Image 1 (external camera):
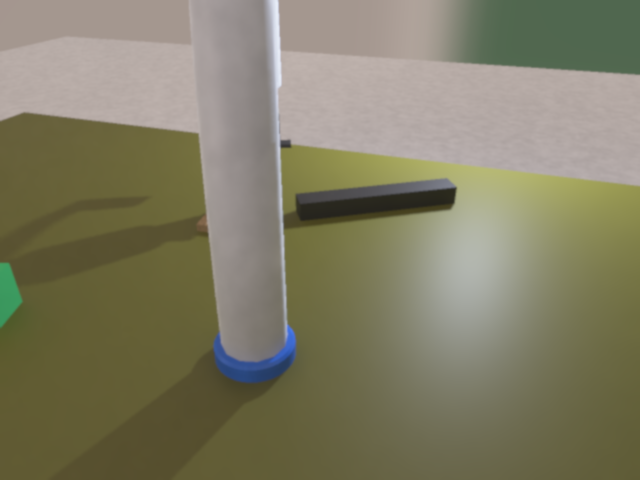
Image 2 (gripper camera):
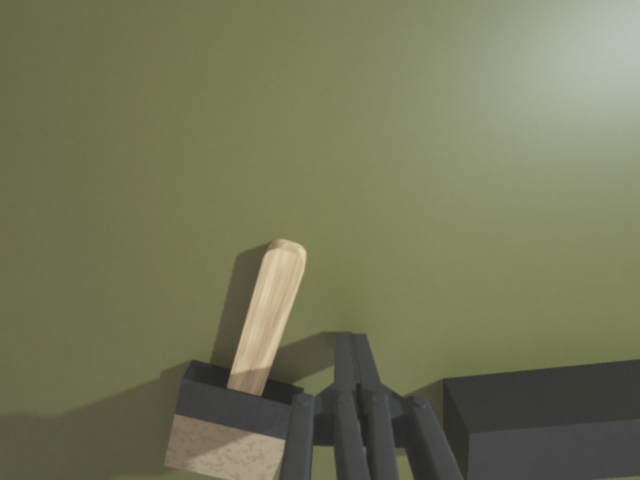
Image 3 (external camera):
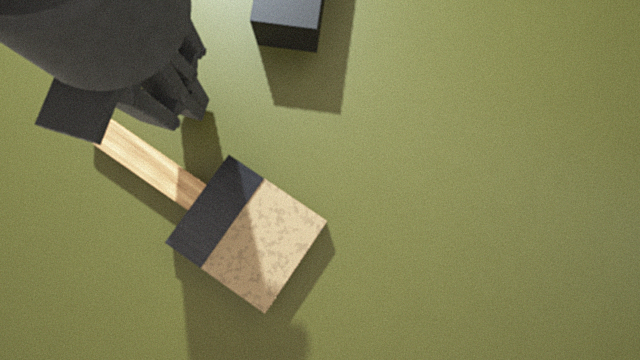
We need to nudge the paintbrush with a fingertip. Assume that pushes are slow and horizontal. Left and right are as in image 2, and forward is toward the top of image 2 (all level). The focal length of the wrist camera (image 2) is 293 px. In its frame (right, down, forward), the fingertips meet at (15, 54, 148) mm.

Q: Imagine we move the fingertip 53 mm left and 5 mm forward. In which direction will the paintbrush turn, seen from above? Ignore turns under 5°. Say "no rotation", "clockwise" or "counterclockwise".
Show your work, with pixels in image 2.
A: The push goes from (350, 347) to (245, 338).
In image 2, it goes mostly left.
The center of mass is at (241, 397).
The push's line passes above the center of mass.
Pushing left, above the center of mass, turns it counterclockwise.
Answer: counterclockwise

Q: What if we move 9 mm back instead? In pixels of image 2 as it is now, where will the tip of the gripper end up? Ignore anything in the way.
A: (349, 360)

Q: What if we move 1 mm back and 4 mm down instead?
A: (349, 342)

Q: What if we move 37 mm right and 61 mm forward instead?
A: (441, 234)
